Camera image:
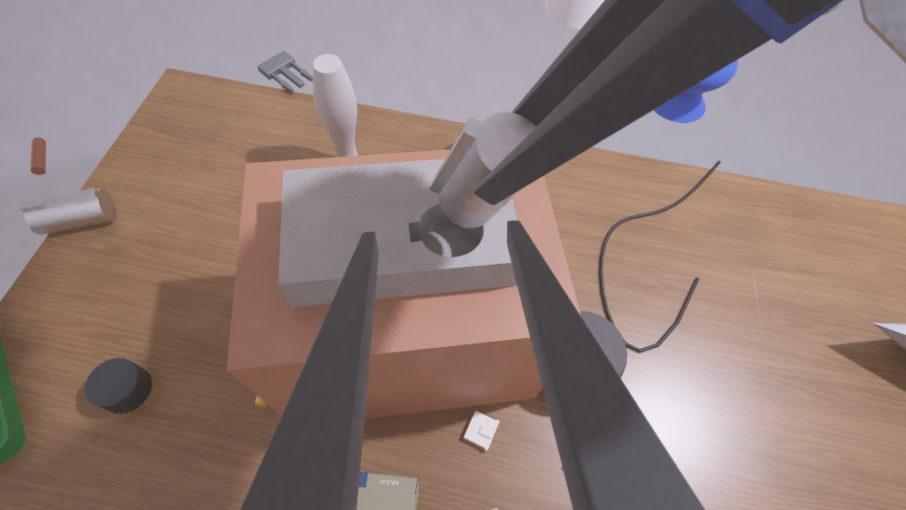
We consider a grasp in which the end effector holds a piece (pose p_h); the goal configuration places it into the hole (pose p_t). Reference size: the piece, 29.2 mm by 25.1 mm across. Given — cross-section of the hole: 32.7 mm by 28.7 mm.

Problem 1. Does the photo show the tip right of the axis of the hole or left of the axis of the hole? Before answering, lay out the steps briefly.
Tip at [467, 199], hole at [451, 228]
Gap along the axis ≈ 15.0 mm
Pushed straight in, it lands at [465, 219]
Its miss has a component of 13.6 px right
Scale that way ≈ 2.25 px/mm
Offset = 13.6 / 2.25 = 6.0 mm
Answer: Right
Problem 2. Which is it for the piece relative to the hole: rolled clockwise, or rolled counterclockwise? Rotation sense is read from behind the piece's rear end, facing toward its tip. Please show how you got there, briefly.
Across its tip, its midline runs from [436, 185] to [498, 213]
Matched to the hole, that would run from [434, 198] to [499, 200]
So it's rolled about 25° clockwise
Answer: Clockwise
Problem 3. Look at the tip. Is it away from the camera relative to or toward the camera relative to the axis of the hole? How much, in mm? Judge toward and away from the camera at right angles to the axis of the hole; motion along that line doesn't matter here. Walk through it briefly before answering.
Tip at [467, 199], hole at [451, 228]
Gap along the axis ≈ 15.0 mm
Pushed straight in, it lands at [465, 219]
Its miss has a component of 10.4 px away from the camera
Scale that way ≈ 1.9 px/mm
Offset = 10.4 / 1.9 = 5.5 mm
Answer: 5.5 mm away
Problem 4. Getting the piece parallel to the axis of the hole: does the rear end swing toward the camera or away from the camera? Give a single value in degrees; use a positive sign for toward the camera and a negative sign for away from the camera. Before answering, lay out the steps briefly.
Tip at [467, 199]
30 mm back along its center line: [492, 169]
If it were straight, that would be at [473, 152]
The difference has a component of 12.9 px toward the camera
At about 2.12 px/mm, that's 12.9 / 2.12 = 6.1 mm
Its rear end leans asin(6.1 / 30) = 12° that way, so its tip points away from the camera
Answer: -12
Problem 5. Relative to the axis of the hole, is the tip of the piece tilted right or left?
Left
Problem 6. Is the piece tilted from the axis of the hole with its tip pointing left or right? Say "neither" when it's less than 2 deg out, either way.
Left
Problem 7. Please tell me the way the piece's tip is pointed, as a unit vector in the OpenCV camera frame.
[-0.28, 0.26, 0.92]
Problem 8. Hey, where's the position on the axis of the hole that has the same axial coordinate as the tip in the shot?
[452, 209]
